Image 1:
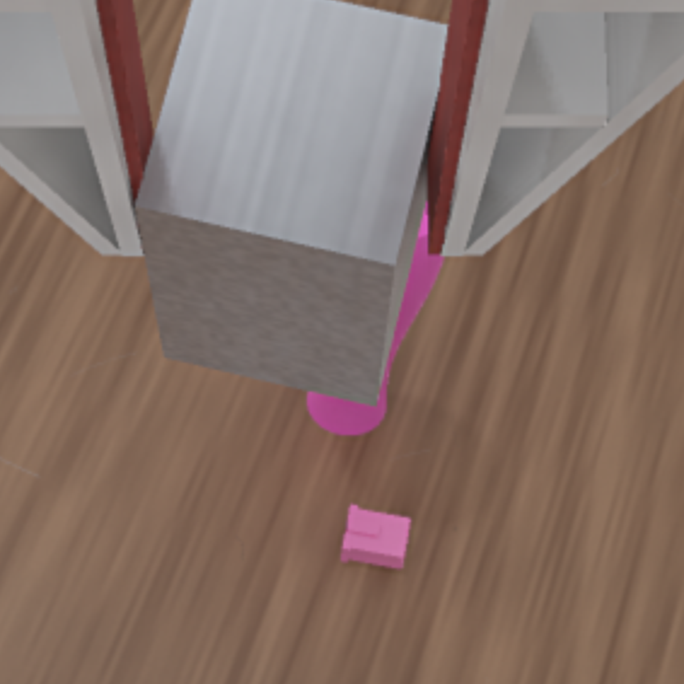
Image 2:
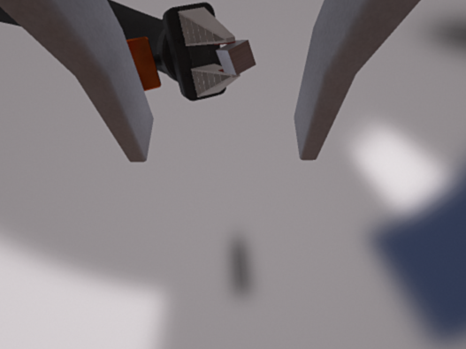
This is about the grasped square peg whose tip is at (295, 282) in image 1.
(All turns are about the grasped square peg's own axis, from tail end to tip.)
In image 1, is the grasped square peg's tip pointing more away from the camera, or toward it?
away
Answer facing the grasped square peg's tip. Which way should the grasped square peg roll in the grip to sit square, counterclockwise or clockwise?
clockwise
